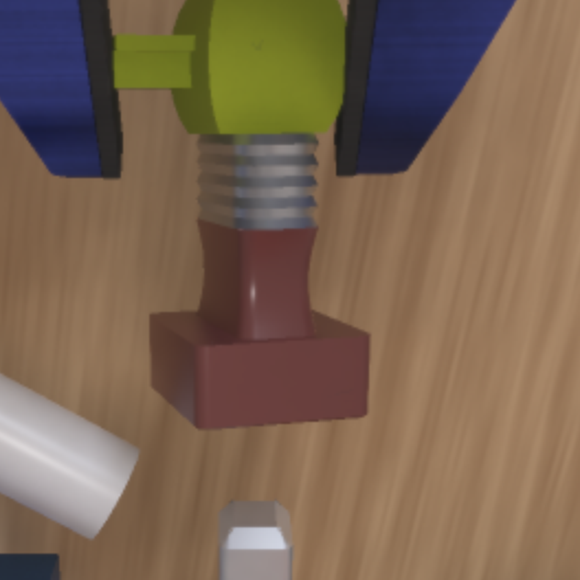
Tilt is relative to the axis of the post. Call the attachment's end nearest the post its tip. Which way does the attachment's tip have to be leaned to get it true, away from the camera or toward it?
Away
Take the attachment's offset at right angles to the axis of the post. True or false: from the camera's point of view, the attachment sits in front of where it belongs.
False
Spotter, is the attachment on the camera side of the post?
No
